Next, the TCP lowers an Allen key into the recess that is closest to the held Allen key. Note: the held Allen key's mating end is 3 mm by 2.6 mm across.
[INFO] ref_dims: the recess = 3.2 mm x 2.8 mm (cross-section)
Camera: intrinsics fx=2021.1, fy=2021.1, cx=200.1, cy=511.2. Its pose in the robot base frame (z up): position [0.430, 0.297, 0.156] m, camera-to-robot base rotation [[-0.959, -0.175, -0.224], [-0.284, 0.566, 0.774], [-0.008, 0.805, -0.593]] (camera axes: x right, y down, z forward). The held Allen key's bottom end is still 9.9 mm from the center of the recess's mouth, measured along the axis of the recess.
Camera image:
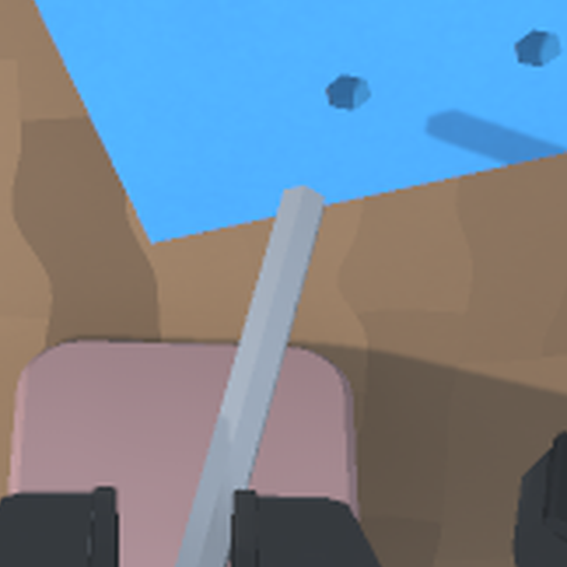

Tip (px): [304, 199]
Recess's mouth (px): [348, 92]
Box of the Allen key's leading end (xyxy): [283, 183, 325, 215]
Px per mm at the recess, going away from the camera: 11.5
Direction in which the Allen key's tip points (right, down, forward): [0.23, -0.81, 0.53]
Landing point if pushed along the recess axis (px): [300, 92]

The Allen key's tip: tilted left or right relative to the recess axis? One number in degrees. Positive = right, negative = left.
13

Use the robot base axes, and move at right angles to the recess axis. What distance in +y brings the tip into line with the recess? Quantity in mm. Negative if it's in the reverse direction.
-0.8

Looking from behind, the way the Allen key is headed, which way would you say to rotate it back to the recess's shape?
Counterclockwise.

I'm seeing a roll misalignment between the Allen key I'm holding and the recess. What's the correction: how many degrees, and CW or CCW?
19° CCW

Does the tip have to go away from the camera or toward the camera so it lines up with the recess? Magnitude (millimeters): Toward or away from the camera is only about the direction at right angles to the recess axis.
Away, 0.3 mm

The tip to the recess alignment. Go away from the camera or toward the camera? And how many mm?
Away, 0.3 mm

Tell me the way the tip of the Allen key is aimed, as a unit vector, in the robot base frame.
[-0.20, -0.11, -0.97]

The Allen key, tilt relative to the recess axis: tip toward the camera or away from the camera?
Toward

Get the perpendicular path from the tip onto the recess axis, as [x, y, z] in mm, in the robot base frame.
[-3.0, -0.8, 0.0]
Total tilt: 13°
